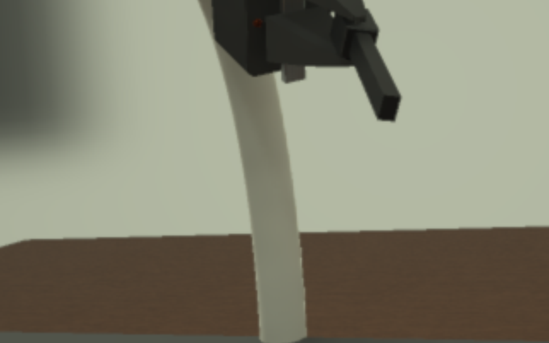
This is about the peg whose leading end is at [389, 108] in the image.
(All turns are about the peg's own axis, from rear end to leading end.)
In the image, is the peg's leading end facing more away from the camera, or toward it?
Toward
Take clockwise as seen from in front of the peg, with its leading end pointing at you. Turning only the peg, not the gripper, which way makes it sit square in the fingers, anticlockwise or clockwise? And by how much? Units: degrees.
Anticlockwise, 11°
